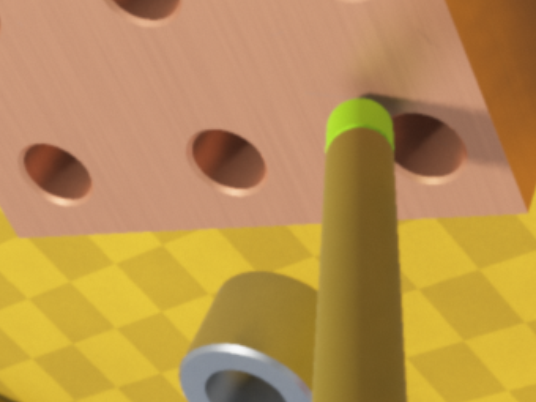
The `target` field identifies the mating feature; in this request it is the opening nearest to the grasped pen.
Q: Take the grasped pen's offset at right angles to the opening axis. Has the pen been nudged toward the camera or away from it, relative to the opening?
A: Toward it
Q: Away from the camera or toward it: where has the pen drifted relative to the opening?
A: Toward it
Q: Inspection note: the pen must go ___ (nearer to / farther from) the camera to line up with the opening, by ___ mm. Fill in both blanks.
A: Farther from, 2.1 mm
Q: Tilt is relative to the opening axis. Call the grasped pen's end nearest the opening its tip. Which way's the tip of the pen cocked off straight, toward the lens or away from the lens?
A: Away
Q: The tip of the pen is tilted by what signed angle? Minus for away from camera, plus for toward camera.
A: -24°
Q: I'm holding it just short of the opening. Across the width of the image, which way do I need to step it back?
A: To the right.
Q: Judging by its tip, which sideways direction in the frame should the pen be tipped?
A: Right
